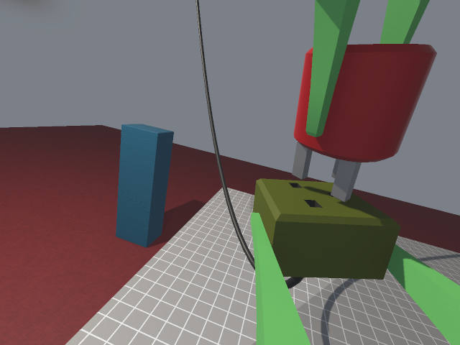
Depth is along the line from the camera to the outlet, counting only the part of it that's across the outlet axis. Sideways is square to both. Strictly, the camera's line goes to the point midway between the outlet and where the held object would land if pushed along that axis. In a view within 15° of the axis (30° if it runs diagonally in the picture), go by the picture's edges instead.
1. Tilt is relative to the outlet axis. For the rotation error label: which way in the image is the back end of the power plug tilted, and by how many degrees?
Right, 2°
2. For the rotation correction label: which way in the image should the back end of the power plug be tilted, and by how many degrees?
Left, 2°
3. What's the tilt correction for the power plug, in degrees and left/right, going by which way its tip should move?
2° right
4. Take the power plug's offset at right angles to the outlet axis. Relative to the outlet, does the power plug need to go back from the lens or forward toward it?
Forward toward the lens, 7.2 mm.
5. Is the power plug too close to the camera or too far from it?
Too far
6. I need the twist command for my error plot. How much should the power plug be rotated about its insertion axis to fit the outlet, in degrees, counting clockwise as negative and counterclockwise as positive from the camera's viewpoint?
-31°
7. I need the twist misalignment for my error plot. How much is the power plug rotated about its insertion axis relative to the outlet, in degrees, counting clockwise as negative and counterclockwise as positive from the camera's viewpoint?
31°
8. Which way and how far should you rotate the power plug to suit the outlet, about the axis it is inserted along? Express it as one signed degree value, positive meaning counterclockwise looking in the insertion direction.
-31°
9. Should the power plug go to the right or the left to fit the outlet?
It should go to the left.
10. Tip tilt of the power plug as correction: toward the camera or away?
As correction, the tip should be tilted 12° toward the camera.
